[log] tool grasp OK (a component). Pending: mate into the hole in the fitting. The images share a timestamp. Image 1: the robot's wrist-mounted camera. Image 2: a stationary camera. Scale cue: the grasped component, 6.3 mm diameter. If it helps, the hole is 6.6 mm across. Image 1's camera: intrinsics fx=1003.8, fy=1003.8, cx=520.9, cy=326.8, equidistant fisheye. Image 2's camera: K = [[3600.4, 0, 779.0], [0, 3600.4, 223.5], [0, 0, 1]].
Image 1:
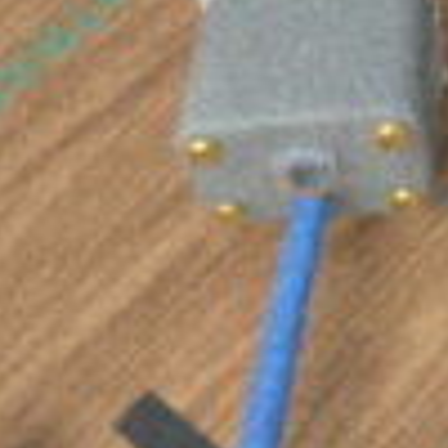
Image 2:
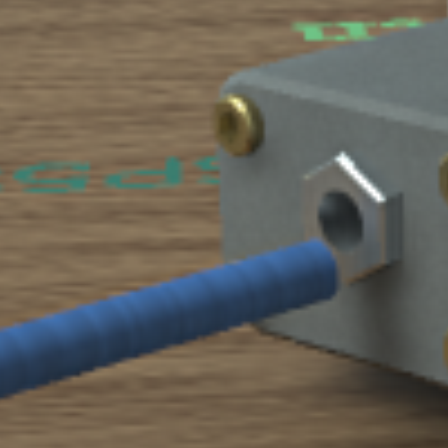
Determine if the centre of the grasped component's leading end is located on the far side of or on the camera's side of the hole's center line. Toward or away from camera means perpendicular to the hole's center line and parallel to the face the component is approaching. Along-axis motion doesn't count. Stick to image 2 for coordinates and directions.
Far side

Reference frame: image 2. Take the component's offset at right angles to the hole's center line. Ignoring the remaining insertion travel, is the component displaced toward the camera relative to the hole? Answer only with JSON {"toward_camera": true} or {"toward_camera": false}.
{"toward_camera": false}

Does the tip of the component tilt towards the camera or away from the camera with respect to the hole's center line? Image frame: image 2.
Towards
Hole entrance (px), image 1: [305, 177]
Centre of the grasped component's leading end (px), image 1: [311, 207]
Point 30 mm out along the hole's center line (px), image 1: [291, 326]
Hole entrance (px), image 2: [340, 221]
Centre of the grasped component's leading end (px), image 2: [320, 269]
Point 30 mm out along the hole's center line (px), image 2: [111, 291]
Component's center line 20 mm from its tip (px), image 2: [154, 319]
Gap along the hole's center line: 3.4 mm
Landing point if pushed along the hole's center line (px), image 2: [344, 262]
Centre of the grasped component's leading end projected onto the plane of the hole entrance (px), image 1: [312, 192]

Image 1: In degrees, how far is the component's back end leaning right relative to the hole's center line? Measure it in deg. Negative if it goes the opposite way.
-6.5

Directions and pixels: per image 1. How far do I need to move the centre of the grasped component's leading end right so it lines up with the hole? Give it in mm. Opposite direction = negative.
-1.5
